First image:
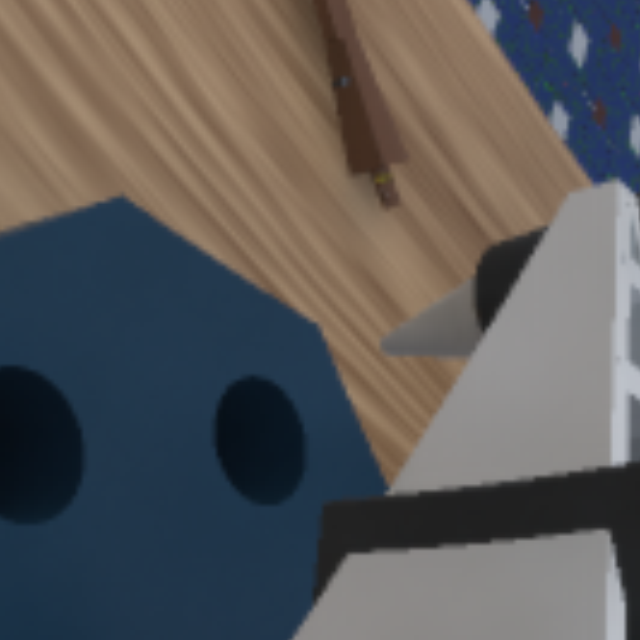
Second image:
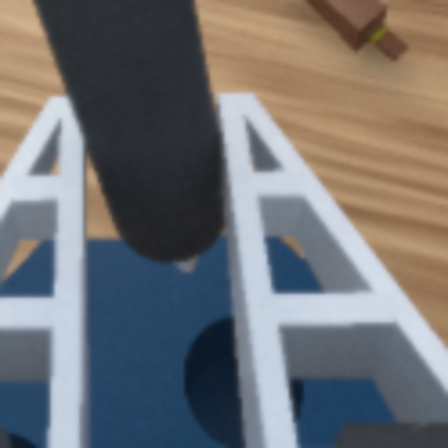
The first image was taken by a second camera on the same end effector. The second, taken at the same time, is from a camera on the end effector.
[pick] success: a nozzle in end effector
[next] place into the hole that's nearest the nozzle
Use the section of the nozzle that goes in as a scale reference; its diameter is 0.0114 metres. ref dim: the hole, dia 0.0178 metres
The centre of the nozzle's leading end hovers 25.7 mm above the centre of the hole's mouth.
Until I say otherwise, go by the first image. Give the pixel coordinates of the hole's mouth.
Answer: [261, 440]
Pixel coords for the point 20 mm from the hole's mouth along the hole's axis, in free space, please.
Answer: [382, 424]
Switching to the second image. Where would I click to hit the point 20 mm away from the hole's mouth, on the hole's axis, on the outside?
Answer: [246, 331]
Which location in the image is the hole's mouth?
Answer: [242, 380]
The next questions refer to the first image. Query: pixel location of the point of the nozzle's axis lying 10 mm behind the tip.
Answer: [451, 328]
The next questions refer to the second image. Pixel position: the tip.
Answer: [187, 263]
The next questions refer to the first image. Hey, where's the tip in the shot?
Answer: [386, 345]
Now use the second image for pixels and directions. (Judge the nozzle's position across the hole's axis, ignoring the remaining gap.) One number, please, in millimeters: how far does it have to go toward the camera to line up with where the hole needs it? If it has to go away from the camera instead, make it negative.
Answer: +6 mm
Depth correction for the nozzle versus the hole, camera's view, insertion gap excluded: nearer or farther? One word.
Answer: nearer
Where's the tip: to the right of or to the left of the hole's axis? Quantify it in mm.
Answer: 8 mm left
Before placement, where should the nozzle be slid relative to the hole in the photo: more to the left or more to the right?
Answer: It should be slid more to the right.
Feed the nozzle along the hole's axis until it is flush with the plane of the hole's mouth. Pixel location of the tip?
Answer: [188, 332]
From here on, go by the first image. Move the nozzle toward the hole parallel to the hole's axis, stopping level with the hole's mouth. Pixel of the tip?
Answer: [229, 374]
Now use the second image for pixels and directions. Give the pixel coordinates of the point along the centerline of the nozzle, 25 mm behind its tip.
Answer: [164, 180]
